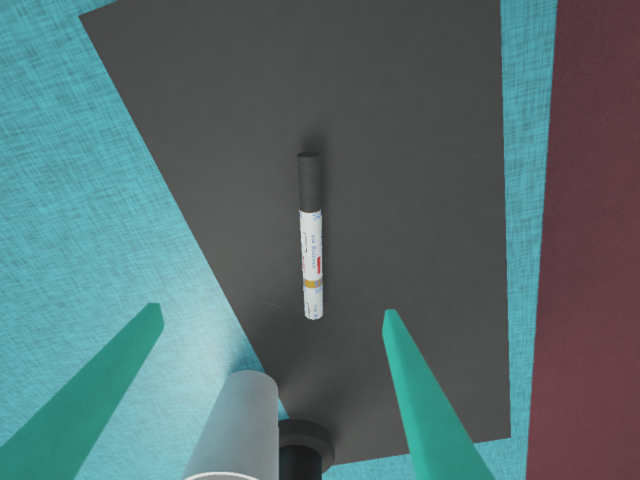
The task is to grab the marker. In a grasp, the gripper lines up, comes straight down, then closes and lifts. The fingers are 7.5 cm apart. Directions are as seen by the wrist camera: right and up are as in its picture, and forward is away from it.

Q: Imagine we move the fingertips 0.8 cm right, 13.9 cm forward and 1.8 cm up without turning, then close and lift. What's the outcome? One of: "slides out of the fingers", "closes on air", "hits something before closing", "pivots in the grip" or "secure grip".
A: closes on air
